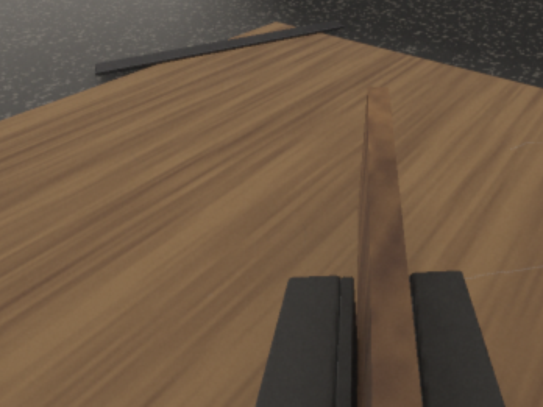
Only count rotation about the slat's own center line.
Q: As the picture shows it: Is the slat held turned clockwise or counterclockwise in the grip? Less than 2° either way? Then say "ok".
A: clockwise

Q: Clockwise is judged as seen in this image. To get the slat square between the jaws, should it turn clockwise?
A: no

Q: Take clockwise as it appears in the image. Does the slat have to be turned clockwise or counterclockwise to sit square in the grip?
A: counterclockwise
